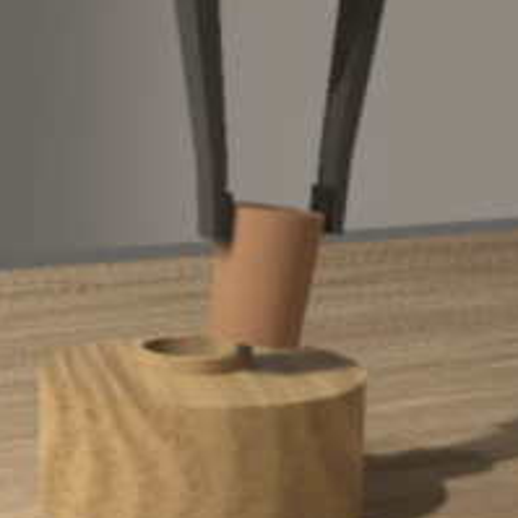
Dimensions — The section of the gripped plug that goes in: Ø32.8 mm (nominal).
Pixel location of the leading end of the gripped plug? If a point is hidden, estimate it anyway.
(252, 339)
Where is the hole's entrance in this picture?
(191, 346)
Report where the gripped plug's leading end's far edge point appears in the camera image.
(251, 333)
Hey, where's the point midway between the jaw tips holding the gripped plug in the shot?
(271, 234)
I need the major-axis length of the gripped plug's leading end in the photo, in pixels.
93 px
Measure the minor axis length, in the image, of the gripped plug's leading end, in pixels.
12 px
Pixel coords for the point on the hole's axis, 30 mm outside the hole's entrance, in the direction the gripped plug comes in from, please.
(192, 258)
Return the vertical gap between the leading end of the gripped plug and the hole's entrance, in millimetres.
4.6 mm
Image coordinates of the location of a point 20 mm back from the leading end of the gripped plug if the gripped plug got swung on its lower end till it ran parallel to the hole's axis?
(254, 280)
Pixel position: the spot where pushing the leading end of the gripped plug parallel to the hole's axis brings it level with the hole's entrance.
(252, 353)
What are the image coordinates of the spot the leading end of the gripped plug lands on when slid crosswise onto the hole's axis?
(191, 333)
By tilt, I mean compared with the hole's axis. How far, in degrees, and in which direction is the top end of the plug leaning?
7° to the right
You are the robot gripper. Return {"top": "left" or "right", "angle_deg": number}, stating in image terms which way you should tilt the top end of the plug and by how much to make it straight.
{"top": "left", "angle_deg": 7}
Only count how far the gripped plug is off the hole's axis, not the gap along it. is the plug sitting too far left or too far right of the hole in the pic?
too far right
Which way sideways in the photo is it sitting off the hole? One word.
right
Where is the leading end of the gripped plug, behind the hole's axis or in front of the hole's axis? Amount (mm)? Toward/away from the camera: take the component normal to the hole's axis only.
Unclear from this view: somewhere between 19.0 mm in front and 1.0 mm in front. I'd look again from closer, or from another side.
